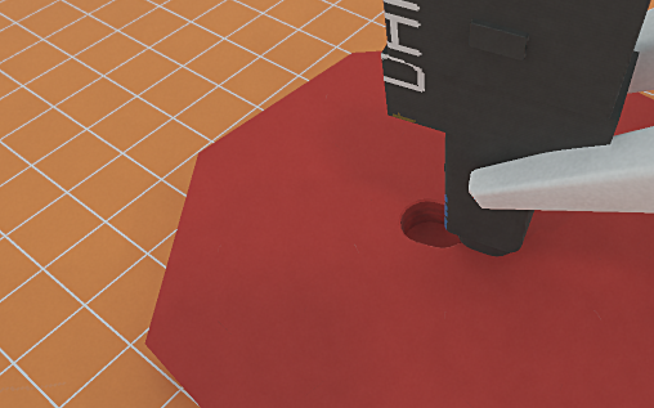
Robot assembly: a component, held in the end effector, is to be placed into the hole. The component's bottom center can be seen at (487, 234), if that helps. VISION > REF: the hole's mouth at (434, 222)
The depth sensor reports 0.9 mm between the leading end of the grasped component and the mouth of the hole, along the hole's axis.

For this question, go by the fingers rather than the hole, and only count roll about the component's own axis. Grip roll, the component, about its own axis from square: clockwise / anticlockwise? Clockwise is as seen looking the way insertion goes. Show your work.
Across its bottom, its midline runs from (460, 225) to (516, 244)
Square in the fingers, that would run from (458, 230) to (517, 239)
So it's rolled about 12° clockwise
Answer: Clockwise
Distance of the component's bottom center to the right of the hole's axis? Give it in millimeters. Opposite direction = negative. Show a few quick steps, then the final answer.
Bottom at (487, 234), hole at (434, 222)
Gap along the axis ≈ 0.9 mm
Pushed straight in, it lands at (487, 237)
Its miss has a component of 52.5 px to the right
Scale that way ≈ 4.27 px/mm
Offset = 52.5 / 4.27 = 12.3 mm
Answer: 12.3
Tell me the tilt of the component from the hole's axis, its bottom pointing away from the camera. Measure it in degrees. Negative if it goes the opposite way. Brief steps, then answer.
If it were straight, the component would be seen about 36° from end-on
It's seen about 30° from end-on
Its top leans 36 - 30 = 6° nearer to the camera, so its bottom points further from the camera
Answer: 6
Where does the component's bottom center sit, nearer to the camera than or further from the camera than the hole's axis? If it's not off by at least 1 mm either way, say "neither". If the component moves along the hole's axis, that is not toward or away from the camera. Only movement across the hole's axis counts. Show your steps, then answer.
Bottom at (487, 234), hole at (434, 222)
Gap along the axis ≈ 0.9 mm
Pushed straight in, it lands at (487, 237)
Its miss has a component of 16.2 px nearer to the camera
Scale that way ≈ 3.43 px/mm
Offset = 16.2 / 3.43 = 4.7 mm
Answer: Nearer
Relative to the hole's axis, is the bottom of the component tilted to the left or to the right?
Left
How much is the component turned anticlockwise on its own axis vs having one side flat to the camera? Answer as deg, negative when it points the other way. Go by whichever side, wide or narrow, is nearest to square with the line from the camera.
-13
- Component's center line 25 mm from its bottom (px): (495, 171)
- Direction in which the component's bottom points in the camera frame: [-0.01, 0.55, 0.84]
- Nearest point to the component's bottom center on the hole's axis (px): (434, 220)
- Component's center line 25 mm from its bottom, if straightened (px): (489, 160)
